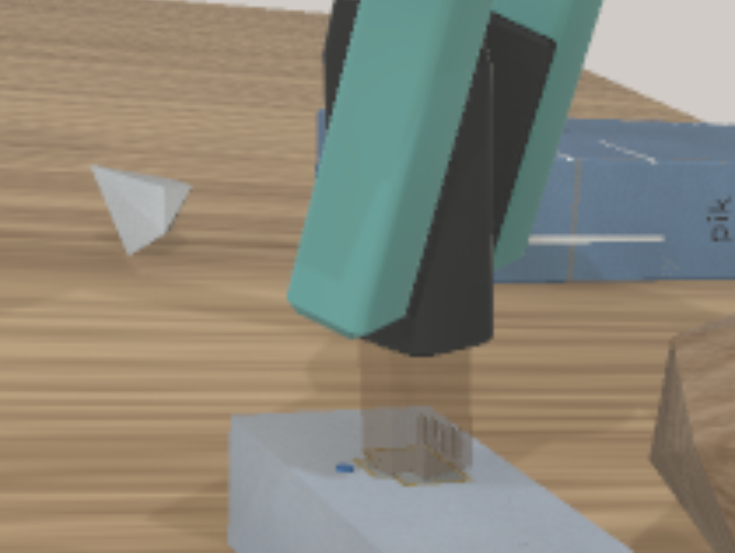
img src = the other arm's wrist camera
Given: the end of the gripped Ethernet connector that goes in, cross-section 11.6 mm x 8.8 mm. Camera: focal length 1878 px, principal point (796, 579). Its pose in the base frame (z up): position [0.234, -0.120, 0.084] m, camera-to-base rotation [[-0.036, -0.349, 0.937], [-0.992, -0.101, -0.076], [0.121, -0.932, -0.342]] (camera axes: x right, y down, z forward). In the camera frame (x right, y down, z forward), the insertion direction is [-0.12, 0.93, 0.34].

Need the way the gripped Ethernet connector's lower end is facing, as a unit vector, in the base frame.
[0.05, -0.07, -1.00]

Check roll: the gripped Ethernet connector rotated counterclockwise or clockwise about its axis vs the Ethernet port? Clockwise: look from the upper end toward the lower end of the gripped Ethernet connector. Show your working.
Across its lower end, its midline runs from (386, 469) to (446, 452)
Matched to the Ethernet port, that would run from (381, 465) to (452, 455)
So it's rolled about 17° counterclockwise
Final answer: Counterclockwise

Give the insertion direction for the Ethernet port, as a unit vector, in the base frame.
[0.00, 0.00, -1.00]

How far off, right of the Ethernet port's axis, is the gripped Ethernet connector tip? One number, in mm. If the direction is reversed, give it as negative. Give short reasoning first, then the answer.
Lower end at (417, 460), Ethernet port at (416, 465)
Gap along the axis ≈ 0.6 mm
Pushed straight in, it lands at (417, 465)
Its miss has a component of 0.7 px right
Scale that way ≈ 8.8 px/mm
Offset = 0.7 / 8.8 = 0.1 mm
Final answer: 0.1

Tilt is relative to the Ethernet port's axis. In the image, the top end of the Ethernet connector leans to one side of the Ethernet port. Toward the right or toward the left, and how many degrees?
Toward the left, 4°
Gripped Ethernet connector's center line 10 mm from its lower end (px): (415, 377)
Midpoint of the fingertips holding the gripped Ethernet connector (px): (411, 286)
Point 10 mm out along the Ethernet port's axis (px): (420, 382)
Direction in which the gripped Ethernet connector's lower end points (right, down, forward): [-0.05, 0.92, 0.40]
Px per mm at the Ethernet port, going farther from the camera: 2.6
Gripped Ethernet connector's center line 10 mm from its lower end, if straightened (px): (421, 376)
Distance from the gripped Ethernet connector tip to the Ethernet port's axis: 0.1 mm
